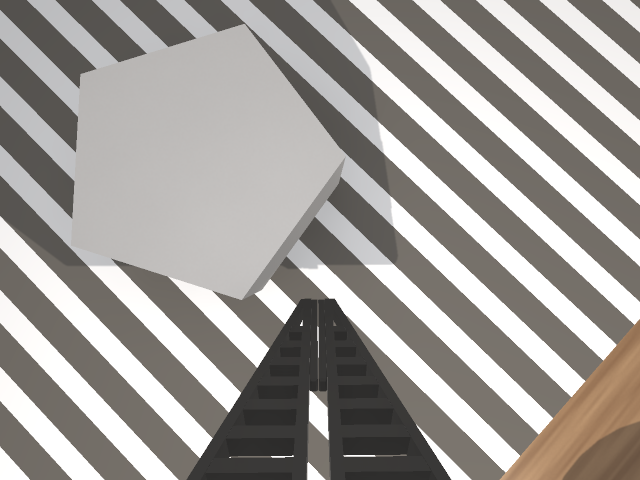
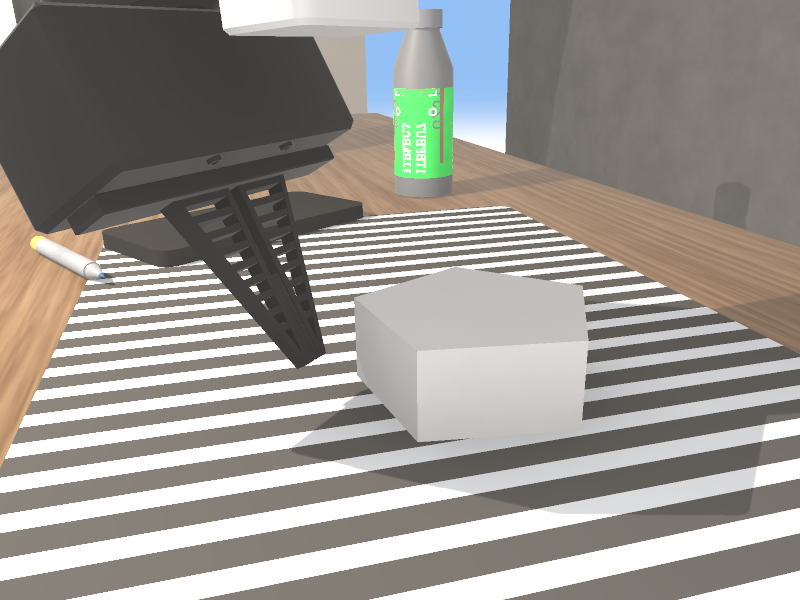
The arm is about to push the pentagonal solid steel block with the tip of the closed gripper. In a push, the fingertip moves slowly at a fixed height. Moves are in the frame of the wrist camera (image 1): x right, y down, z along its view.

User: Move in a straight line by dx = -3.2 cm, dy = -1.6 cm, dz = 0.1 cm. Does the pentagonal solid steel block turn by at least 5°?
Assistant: Yes

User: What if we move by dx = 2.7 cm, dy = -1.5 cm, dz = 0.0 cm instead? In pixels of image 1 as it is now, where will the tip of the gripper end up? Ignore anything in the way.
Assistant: [397, 259]
